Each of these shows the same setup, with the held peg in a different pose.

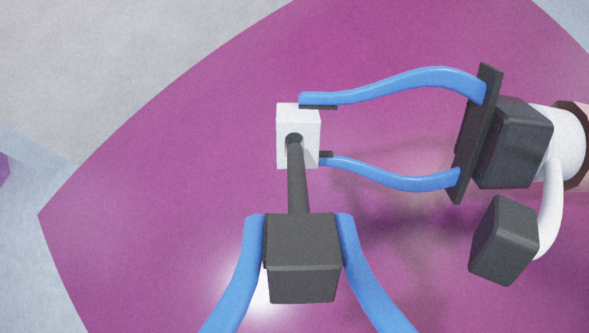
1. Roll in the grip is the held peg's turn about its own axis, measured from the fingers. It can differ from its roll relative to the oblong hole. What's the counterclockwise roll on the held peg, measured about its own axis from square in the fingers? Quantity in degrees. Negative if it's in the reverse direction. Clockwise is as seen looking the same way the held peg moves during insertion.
0

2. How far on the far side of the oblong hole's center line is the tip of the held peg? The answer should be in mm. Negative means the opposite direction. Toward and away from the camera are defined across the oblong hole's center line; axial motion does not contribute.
0

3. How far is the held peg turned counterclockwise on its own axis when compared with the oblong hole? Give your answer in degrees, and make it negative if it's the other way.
0

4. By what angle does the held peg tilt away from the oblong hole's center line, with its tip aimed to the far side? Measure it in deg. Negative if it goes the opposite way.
0

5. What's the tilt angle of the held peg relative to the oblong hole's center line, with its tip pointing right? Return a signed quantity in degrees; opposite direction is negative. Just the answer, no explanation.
0
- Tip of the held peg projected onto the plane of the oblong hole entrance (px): [294, 147]

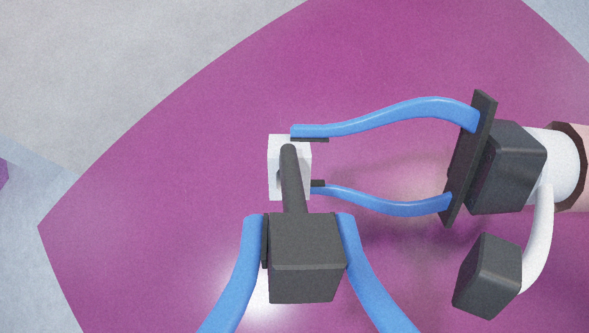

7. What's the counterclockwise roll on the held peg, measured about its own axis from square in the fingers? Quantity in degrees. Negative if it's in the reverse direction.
-5

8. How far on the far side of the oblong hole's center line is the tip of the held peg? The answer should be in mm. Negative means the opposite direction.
-16

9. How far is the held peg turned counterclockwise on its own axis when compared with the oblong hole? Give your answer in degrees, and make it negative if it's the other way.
-5

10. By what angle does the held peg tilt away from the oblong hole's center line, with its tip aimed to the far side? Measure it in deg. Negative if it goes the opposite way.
0

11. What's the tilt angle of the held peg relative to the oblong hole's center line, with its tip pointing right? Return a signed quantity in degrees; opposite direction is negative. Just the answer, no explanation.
-3
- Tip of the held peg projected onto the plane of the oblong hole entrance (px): [287, 155]

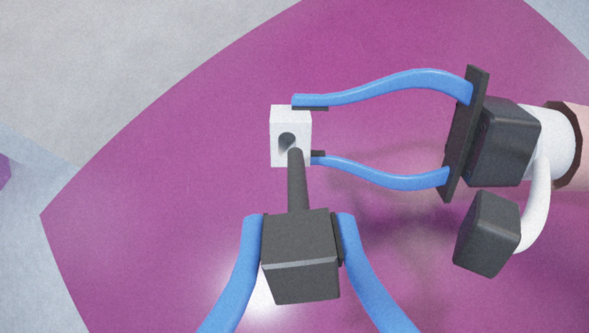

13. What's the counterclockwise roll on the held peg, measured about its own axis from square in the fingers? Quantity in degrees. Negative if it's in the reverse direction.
9

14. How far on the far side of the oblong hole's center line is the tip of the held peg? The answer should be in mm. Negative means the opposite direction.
-1

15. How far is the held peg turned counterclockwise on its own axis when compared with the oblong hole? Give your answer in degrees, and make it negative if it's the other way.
9

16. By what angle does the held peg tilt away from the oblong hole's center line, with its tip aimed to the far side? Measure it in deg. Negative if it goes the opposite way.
2

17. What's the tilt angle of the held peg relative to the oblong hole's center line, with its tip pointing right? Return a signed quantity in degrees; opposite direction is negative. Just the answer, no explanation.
0
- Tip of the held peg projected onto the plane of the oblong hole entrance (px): [295, 144]

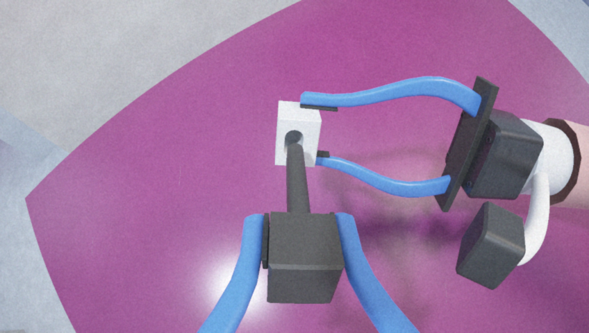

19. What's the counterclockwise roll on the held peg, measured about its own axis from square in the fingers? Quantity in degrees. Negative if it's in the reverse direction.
-5

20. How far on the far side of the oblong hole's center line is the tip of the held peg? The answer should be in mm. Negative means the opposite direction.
-1

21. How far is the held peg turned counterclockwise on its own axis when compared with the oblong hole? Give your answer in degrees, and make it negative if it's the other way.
0

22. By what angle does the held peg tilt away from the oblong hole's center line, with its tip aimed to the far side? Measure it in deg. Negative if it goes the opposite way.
0

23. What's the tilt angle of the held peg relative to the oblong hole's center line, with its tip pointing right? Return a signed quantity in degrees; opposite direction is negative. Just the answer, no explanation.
0
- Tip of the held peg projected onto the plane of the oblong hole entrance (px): [293, 143]

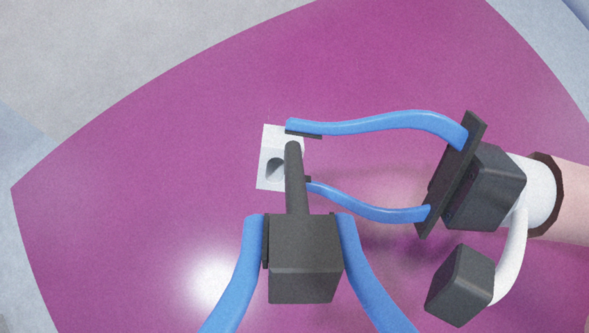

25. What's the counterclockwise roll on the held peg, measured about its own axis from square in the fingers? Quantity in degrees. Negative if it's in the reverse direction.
-4

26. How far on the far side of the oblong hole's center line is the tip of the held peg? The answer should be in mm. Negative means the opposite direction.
-15

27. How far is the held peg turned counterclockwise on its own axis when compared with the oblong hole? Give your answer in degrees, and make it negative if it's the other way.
6

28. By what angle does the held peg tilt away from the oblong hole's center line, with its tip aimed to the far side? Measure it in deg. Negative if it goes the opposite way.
-2

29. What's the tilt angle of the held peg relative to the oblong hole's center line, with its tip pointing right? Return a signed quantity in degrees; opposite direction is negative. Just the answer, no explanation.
-1
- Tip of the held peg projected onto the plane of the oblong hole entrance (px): [291, 147]

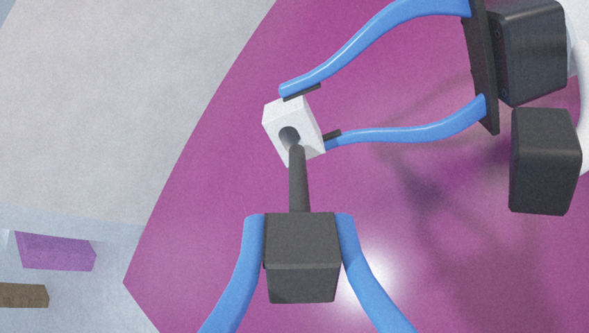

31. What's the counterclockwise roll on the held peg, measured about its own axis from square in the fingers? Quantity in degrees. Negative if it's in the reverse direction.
1

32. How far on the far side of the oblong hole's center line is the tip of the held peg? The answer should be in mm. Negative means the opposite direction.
6

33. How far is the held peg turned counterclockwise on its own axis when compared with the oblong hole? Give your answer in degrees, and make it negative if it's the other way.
-24

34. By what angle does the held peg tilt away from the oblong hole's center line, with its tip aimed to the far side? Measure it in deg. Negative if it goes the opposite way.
1

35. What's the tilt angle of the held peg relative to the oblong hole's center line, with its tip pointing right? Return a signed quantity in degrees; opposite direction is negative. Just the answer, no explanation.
1
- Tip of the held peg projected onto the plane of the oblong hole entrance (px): [296, 151]

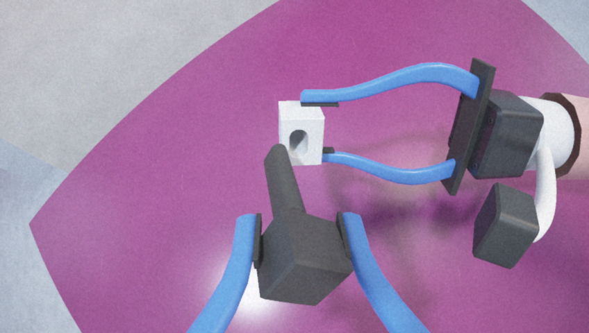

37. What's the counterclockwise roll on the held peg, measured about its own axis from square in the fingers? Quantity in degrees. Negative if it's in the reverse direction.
-30

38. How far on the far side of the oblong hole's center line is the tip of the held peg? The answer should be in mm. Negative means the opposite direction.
-2

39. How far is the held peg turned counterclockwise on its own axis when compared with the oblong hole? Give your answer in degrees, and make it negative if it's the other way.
-30

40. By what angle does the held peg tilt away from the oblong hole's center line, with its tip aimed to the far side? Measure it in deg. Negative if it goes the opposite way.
-1

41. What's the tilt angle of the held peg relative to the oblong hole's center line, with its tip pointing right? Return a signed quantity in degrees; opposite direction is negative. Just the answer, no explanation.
-5
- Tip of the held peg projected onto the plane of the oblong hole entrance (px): [274, 144]

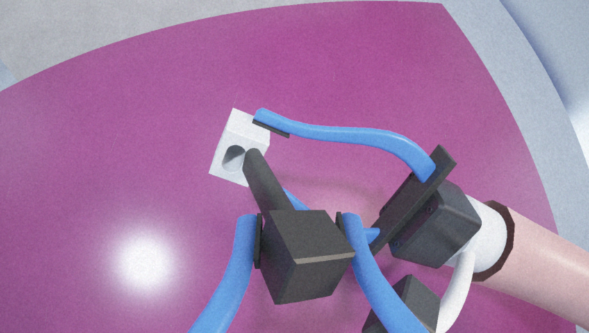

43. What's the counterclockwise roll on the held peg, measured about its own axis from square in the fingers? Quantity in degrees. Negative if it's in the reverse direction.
-16

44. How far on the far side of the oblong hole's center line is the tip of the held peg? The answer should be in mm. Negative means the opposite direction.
-2

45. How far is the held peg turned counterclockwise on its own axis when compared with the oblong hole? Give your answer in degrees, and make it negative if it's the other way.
9

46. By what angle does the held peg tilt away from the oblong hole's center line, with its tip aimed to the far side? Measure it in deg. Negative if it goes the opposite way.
7

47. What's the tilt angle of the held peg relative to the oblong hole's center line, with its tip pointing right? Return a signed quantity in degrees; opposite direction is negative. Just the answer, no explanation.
-18
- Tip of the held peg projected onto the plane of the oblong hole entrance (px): [251, 158]
